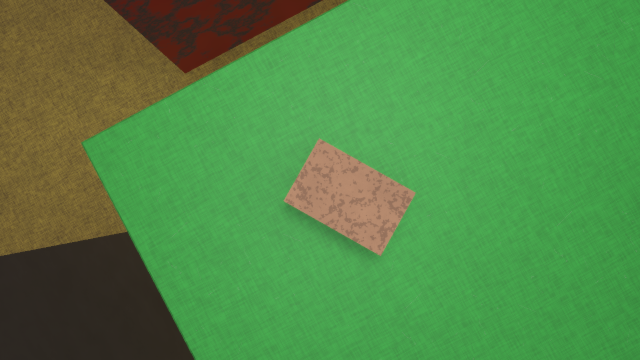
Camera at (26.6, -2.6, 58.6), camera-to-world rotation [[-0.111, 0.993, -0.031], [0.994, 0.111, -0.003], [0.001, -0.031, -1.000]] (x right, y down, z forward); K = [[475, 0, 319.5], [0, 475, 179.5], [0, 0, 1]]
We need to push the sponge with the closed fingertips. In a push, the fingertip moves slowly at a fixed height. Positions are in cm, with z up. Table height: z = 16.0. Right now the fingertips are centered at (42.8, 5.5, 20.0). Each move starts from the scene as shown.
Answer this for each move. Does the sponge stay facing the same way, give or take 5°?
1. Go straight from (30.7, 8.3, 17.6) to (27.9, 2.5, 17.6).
Yes.
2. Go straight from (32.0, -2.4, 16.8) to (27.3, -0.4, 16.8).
Yes.
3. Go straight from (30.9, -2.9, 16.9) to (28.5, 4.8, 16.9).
No.
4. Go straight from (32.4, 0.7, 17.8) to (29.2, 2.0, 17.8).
No.
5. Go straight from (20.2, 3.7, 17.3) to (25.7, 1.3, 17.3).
No.
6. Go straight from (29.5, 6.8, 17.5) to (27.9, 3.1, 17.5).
Yes.
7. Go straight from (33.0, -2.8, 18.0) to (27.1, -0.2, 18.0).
Yes.
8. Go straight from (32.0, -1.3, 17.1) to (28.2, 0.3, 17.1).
No.
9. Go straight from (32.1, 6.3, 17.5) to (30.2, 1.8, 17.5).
No.
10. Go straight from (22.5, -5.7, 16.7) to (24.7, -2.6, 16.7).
Yes.
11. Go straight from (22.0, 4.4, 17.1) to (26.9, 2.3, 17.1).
No.
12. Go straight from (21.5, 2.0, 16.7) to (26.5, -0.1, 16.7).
Yes.
